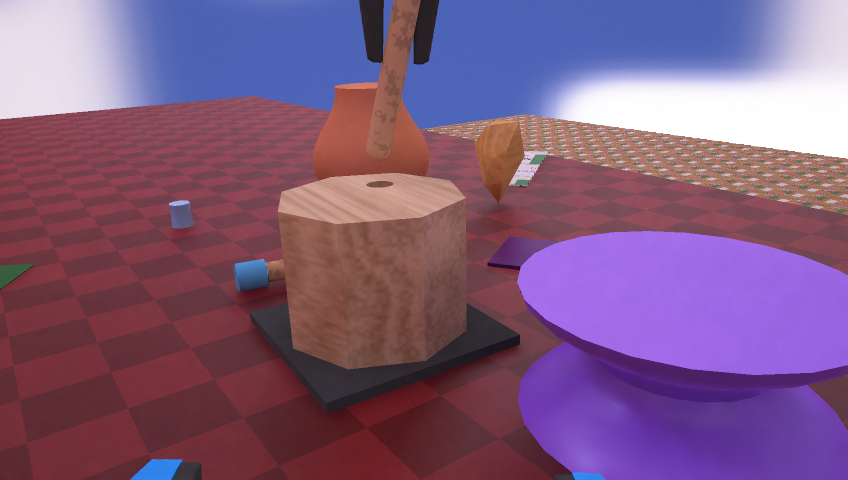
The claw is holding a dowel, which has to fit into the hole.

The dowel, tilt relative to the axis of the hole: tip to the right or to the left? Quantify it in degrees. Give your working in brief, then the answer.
Tip at [376, 159]
50 mm back along its center line: [401, 31]
If it were straight, that would be at [368, 28]
The difference has a component of 31.9 px to the right
At about 2.67 px/mm, that's 31.9 / 2.67 = 11.9 mm
Its top leans asin(11.9 / 50) = 14° that way, so its tip points to the left
Answer: 14° left
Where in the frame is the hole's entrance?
[379, 184]
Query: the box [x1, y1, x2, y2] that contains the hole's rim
[366, 180, 393, 187]
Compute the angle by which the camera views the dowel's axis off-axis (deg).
79
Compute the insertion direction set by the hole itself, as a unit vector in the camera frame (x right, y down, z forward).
[0.03, 0.94, 0.34]
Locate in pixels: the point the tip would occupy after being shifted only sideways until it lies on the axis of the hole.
[378, 160]
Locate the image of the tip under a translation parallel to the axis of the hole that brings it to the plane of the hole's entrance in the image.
[377, 183]
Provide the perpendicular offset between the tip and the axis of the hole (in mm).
1.4
